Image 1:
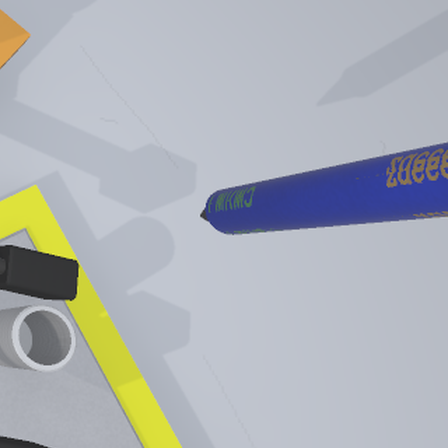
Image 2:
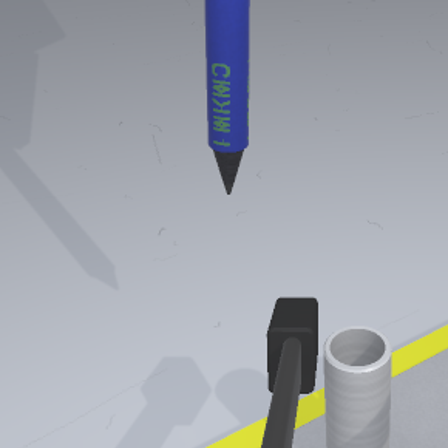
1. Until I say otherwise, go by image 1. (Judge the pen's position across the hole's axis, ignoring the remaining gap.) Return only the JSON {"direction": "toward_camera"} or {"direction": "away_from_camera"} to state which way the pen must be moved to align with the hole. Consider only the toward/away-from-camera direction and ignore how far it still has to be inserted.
{"direction": "toward_camera"}

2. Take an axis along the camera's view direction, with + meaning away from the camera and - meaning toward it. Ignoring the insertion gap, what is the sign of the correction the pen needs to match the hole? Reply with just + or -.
-

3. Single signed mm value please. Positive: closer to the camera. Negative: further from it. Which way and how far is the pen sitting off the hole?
-29.6

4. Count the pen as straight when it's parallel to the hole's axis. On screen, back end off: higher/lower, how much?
Lower, 4°

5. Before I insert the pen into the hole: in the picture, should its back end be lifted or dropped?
Lifted

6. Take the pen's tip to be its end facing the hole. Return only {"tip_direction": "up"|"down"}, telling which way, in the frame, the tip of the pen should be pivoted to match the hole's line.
{"tip_direction": "down"}

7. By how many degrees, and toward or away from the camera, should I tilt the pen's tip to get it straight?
4 degrees, toward the camera.

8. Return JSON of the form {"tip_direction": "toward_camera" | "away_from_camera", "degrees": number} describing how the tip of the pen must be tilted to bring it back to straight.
{"tip_direction": "toward_camera", "degrees": 4}

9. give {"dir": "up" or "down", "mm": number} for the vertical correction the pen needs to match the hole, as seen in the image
{"dir": "down", "mm": 17.2}

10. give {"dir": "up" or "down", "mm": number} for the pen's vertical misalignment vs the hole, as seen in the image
{"dir": "up", "mm": 17.2}

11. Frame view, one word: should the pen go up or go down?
down
